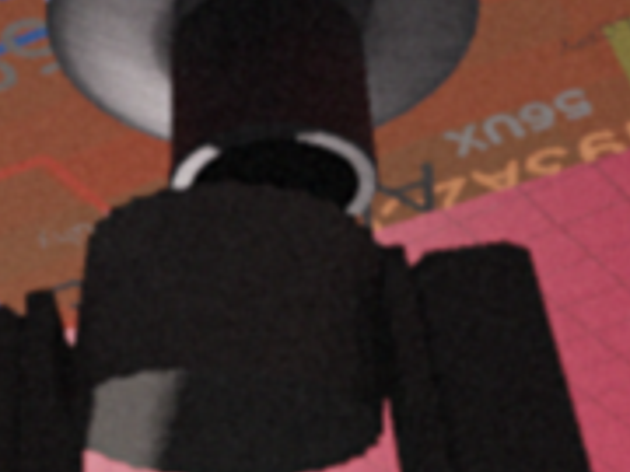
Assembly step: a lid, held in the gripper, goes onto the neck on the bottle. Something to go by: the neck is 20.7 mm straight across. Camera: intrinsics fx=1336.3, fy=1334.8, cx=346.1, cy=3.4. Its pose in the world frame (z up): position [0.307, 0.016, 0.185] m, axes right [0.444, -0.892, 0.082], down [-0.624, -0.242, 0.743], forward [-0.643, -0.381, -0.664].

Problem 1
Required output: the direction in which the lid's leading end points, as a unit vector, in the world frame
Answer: [0.11, -0.05, -0.99]
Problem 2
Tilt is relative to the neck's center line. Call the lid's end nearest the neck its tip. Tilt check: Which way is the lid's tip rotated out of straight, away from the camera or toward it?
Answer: The tip is rotated 5° toward the camera.
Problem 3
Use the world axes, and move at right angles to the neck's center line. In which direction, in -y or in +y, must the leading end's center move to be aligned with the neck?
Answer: -y
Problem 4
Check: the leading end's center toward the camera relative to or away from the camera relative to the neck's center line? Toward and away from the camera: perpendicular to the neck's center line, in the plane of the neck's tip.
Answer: toward
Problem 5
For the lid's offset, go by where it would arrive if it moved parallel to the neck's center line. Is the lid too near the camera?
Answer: Yes
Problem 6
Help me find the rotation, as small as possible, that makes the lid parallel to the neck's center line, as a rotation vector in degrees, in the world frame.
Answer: [3, 6, 0]
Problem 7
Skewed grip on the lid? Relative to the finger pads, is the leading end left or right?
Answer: right
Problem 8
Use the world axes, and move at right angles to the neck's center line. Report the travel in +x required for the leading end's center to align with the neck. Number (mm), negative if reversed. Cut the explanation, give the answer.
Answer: -3.1
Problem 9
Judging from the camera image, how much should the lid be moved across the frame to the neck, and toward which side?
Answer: 4.0 mm toward the right
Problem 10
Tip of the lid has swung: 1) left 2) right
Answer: 2
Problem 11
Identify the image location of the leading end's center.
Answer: [235, 255]
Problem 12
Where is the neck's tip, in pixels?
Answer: [274, 189]
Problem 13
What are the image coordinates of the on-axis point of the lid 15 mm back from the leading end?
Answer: [225, 419]
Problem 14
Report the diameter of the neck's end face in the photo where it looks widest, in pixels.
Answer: 202 px
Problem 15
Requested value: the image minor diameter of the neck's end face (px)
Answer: 113 px
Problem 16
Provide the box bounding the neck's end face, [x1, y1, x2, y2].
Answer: [173, 129, 374, 243]
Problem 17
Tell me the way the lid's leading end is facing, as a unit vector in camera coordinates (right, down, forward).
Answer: [0.01, -0.79, 0.61]
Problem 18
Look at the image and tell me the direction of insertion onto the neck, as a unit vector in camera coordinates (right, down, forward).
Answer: [-0.08, -0.74, 0.66]
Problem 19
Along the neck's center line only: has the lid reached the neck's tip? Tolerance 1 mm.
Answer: no
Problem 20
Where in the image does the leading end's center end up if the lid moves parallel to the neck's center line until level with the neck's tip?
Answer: [232, 160]
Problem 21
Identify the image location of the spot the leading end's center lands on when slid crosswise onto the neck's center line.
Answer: [280, 282]
